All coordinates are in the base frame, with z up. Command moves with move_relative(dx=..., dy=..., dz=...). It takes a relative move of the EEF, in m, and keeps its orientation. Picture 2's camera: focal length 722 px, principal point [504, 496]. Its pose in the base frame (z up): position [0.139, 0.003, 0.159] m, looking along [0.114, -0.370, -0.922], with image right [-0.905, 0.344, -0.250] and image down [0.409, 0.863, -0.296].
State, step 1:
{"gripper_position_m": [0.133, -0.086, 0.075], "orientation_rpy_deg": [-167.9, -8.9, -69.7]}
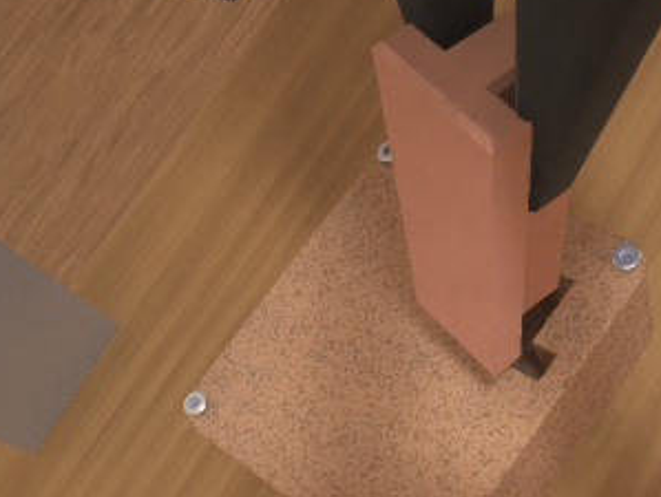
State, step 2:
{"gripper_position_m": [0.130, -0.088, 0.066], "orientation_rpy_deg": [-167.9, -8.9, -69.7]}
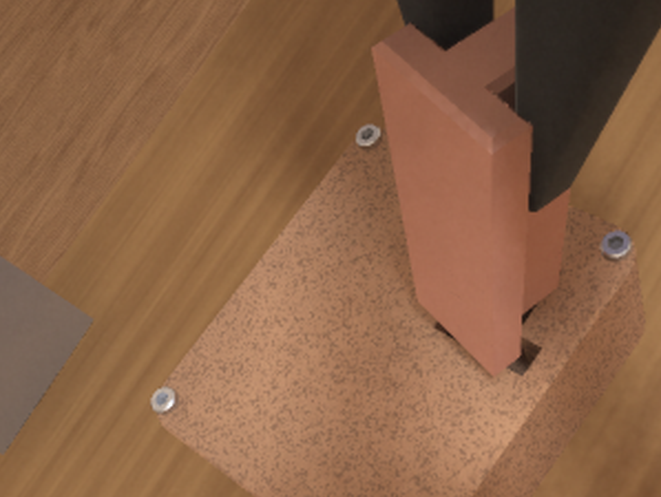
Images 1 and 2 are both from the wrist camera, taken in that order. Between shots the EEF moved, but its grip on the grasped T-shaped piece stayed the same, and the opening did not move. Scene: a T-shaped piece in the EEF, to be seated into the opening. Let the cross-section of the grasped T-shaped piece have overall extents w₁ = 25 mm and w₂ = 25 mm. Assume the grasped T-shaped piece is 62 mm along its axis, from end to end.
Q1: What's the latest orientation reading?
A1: [-167.9, -8.9, -69.7]

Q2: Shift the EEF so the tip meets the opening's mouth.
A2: move_relative(dx=-0.002, dy=-0.001, dz=-0.003)

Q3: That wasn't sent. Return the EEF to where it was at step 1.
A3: move_relative(dx=0.003, dy=0.002, dz=0.009)
